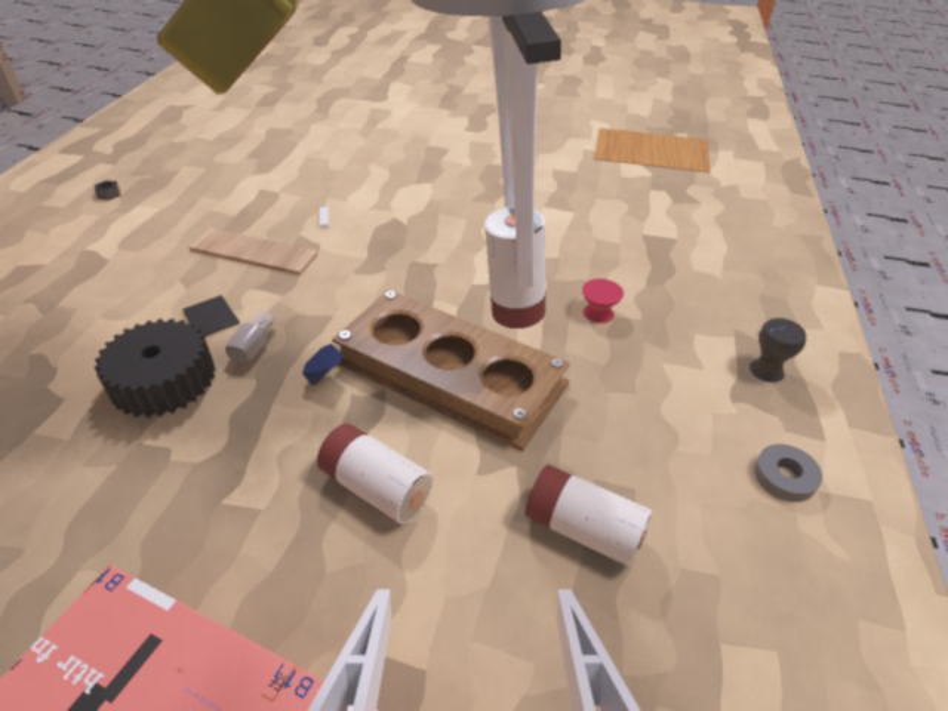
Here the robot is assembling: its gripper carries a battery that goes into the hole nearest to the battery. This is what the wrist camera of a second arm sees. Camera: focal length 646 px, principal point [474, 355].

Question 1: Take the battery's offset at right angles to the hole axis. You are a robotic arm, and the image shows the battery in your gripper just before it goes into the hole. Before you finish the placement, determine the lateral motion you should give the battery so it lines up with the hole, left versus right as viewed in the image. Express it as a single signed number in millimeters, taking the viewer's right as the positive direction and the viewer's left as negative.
-2.6 mm
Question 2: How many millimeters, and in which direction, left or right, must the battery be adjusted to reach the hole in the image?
2.6 mm, left
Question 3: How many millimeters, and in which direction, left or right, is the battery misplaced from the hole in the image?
2.6 mm, right
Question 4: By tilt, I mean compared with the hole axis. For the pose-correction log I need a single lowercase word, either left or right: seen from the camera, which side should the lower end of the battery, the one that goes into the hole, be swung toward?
left
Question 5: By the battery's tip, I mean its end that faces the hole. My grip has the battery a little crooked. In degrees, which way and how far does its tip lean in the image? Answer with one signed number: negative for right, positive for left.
-6°
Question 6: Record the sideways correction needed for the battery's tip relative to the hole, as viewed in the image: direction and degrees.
Left, 6°
